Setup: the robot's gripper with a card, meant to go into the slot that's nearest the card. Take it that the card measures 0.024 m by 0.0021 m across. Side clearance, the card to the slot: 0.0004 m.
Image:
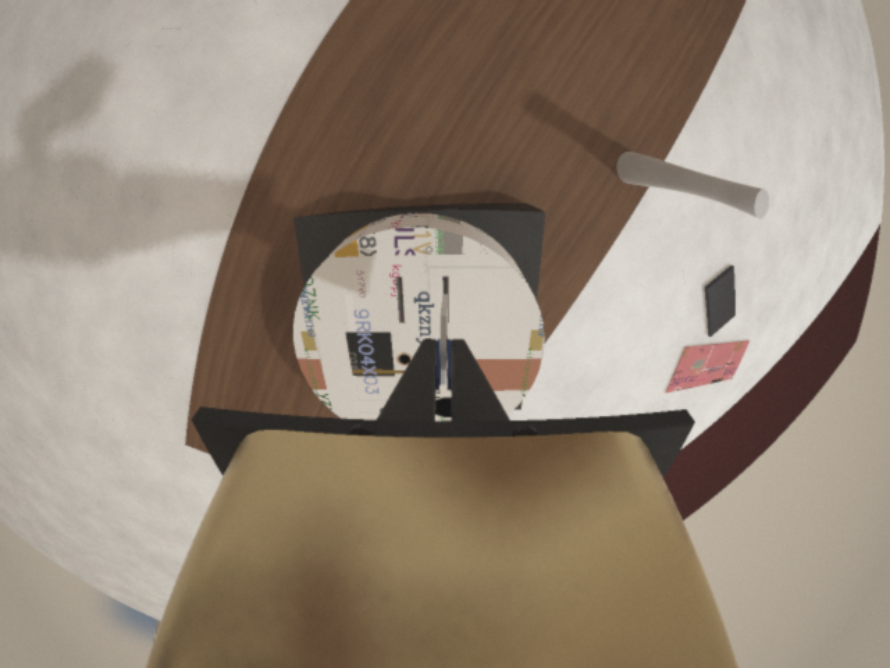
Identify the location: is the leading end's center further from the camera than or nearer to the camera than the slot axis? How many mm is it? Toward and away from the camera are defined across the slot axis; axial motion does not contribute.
4 mm nearer
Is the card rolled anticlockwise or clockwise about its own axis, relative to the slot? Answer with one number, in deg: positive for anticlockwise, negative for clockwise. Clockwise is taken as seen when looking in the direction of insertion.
-0.6
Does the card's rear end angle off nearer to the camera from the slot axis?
Yes
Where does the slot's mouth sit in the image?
(445, 300)
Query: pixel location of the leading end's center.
(445, 323)
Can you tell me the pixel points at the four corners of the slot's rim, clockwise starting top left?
(442, 276), (448, 276), (448, 322), (442, 322)
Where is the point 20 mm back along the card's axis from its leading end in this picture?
(444, 339)
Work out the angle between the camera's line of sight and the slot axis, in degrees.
24.7
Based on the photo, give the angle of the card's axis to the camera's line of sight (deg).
16.5
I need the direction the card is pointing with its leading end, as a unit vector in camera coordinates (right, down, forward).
[0.02, -0.31, 0.95]
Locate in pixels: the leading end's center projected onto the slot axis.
(445, 332)
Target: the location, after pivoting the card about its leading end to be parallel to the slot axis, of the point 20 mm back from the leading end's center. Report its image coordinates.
(445, 349)
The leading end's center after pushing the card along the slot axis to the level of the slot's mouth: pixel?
(445, 292)
